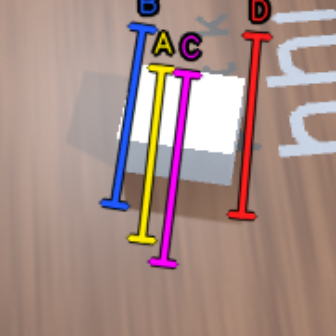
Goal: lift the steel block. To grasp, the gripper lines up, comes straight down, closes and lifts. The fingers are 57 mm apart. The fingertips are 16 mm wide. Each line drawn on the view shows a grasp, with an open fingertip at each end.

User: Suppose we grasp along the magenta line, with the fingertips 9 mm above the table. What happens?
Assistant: It's held firmly, and lifts cleanly.
